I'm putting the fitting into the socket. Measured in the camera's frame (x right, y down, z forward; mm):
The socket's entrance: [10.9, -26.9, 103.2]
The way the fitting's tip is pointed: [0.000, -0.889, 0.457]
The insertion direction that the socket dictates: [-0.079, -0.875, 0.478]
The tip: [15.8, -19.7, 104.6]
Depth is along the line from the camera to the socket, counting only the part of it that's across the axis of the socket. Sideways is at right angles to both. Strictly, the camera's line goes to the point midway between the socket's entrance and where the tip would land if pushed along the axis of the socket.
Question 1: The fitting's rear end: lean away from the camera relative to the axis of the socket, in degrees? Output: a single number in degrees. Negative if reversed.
0.4
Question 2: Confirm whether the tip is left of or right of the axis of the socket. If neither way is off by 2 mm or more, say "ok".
right
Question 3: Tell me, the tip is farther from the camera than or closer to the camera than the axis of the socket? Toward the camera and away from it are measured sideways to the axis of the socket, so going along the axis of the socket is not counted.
farther
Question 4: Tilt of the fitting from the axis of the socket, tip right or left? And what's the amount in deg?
right, 4.7°
